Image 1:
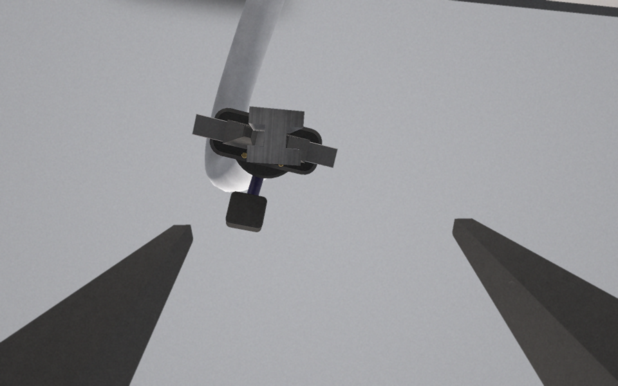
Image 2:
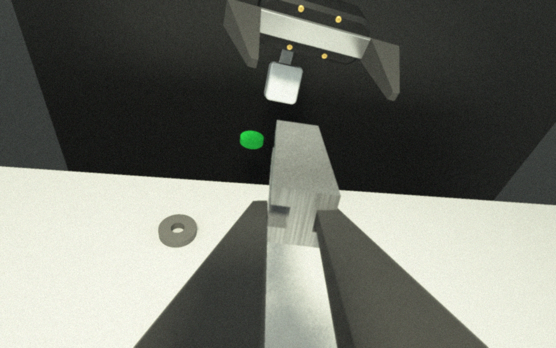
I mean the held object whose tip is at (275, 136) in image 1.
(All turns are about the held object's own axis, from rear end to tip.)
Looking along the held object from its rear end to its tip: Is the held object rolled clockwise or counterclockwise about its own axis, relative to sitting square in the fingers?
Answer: clockwise
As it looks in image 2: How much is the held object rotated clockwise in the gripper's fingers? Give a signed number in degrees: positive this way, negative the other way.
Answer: 9
